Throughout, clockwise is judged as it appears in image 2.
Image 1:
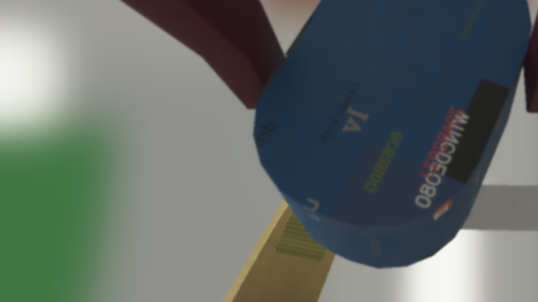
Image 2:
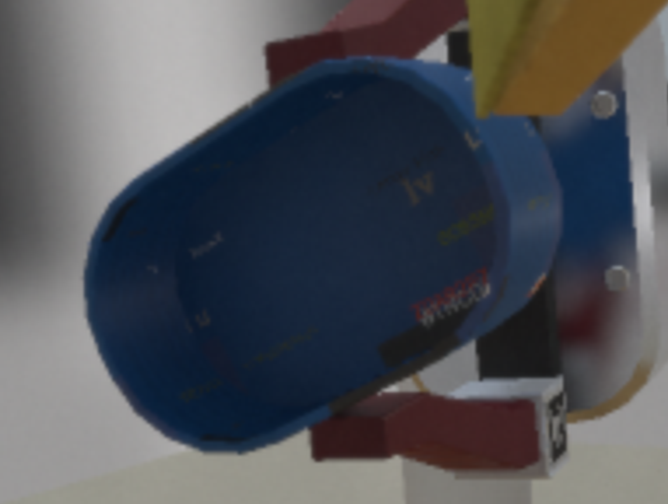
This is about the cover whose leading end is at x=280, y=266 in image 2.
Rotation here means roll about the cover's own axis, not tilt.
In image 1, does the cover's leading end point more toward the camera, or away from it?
Away
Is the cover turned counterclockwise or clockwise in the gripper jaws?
Counterclockwise
